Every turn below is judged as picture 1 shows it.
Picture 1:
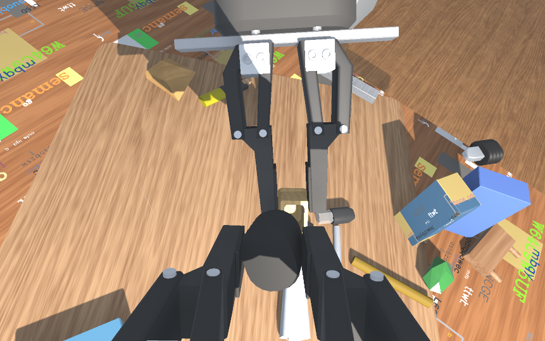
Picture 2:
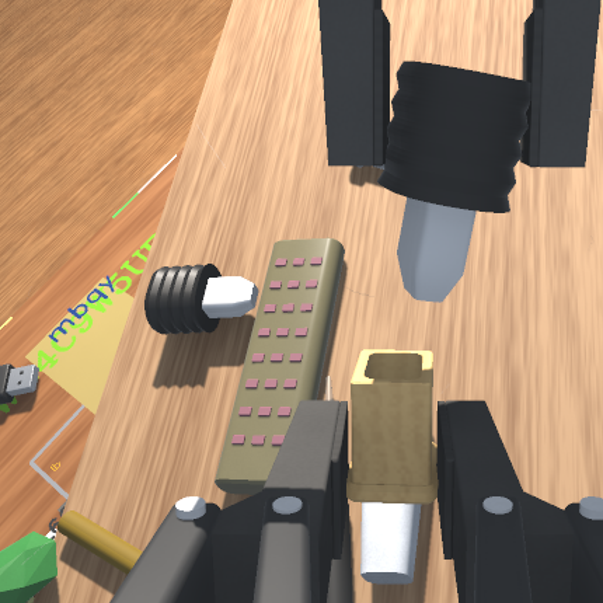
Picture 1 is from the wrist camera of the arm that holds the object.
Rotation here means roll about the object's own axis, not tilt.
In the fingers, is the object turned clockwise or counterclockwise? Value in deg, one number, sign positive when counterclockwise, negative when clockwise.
+19
